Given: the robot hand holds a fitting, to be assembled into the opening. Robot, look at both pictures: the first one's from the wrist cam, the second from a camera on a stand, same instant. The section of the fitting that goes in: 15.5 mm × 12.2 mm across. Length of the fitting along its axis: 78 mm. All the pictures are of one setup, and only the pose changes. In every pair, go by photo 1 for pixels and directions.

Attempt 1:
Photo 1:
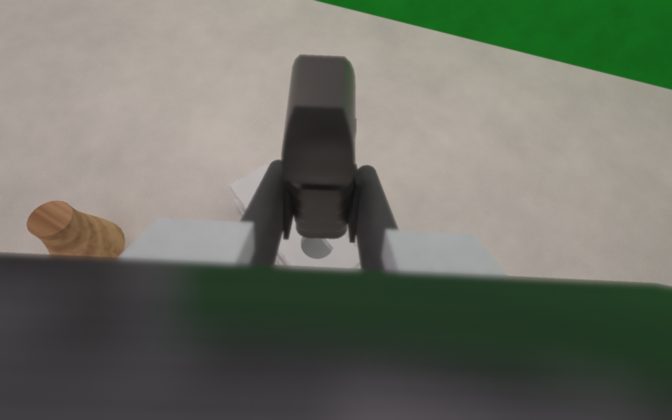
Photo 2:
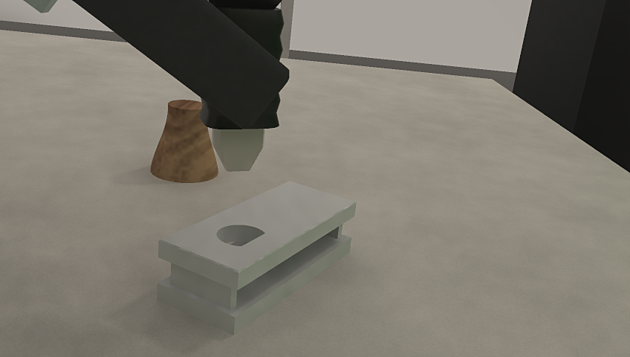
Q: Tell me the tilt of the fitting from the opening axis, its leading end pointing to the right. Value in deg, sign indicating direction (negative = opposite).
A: 2
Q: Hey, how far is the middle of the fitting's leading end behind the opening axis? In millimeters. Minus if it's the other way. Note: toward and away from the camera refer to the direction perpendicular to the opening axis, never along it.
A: -3
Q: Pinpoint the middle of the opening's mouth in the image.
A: [317, 243]

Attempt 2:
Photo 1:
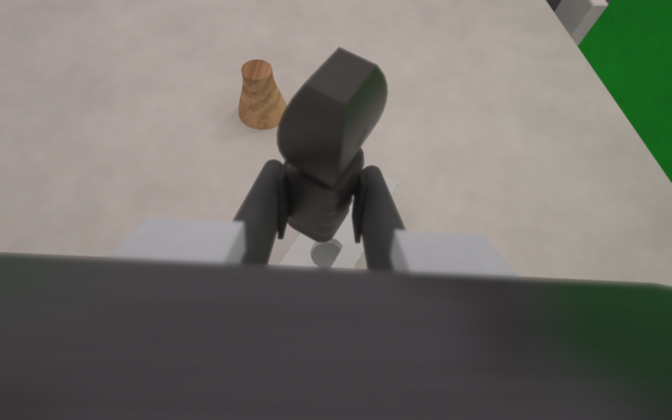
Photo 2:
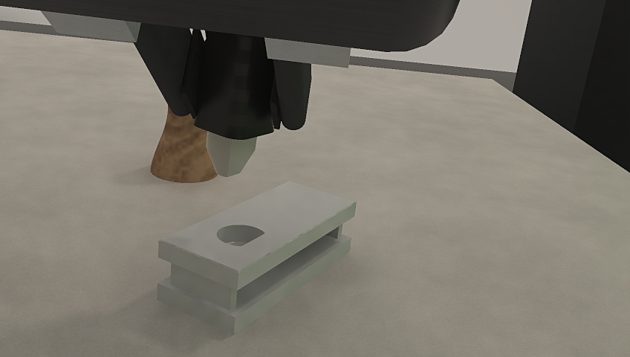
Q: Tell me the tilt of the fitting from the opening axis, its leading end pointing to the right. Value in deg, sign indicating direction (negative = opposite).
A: -3
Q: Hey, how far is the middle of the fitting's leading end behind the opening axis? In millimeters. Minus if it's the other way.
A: 2
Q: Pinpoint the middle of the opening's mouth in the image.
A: [327, 252]
